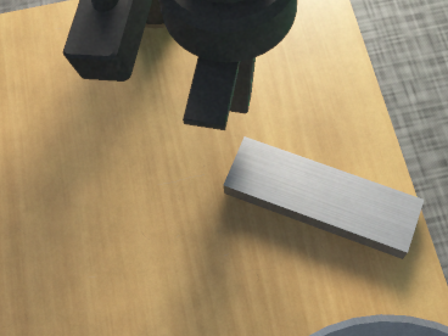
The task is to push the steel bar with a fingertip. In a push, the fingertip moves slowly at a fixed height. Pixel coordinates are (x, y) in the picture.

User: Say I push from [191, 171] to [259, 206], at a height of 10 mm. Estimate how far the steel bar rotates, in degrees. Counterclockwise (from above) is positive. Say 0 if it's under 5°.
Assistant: 13
